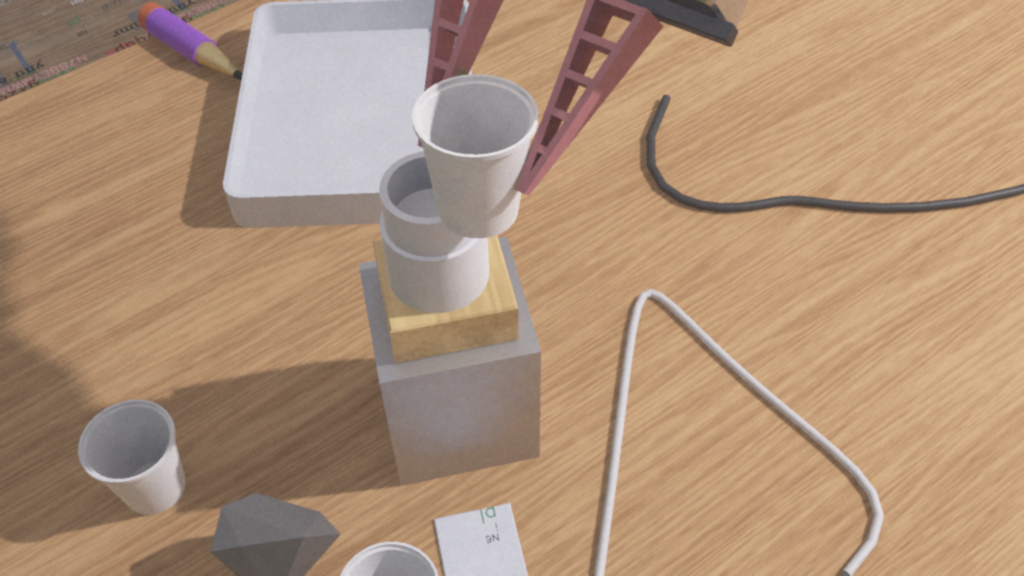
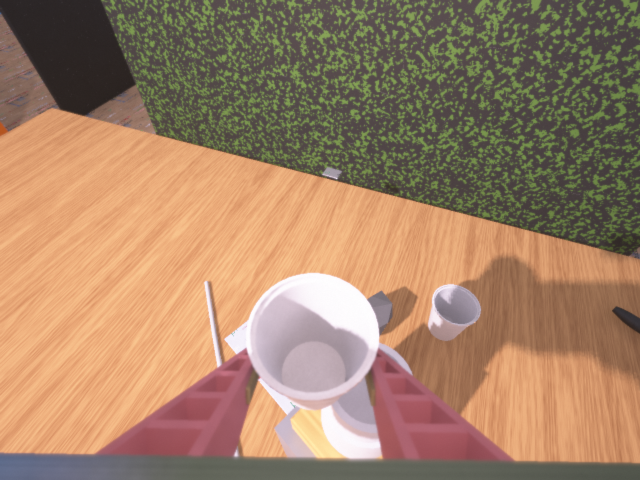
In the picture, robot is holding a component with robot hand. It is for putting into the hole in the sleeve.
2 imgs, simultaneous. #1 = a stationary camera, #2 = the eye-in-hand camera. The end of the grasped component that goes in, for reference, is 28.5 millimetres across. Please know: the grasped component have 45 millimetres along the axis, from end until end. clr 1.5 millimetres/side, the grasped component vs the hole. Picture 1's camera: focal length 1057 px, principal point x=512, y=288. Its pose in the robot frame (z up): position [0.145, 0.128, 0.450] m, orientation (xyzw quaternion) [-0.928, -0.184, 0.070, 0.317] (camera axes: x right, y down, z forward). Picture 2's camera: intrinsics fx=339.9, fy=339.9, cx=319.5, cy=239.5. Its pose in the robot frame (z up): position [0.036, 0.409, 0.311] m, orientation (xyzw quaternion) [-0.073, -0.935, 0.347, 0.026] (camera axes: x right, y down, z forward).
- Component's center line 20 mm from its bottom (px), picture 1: x=477, y=169
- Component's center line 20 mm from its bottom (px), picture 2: x=313, y=356
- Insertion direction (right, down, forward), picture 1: [0.01, 0.61, 0.79]
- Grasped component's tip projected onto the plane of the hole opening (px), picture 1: x=478, y=215
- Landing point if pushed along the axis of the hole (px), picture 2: x=313, y=375
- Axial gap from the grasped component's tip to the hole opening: 3 mm
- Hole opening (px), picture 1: x=429, y=186
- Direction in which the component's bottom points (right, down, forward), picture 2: [-0.01, 0.62, 0.79]
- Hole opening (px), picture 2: x=370, y=383
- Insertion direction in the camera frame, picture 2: [0.00, 0.65, 0.76]
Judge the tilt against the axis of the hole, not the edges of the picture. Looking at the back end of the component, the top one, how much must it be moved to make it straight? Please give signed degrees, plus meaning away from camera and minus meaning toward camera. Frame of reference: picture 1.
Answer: -2°
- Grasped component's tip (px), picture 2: x=313, y=373
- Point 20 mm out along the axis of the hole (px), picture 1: x=425, y=147
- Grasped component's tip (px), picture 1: x=478, y=209
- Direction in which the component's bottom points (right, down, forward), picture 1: [0.00, 0.65, 0.76]
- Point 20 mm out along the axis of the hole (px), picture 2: x=376, y=365
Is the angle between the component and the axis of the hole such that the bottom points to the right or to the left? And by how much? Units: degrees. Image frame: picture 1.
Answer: 1° left
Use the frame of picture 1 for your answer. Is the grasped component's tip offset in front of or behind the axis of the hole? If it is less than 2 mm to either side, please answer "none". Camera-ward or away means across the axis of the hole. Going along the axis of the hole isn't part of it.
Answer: In front
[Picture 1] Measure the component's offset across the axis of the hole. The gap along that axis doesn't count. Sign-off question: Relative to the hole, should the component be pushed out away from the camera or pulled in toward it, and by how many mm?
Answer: Out away from the camera, 17 mm
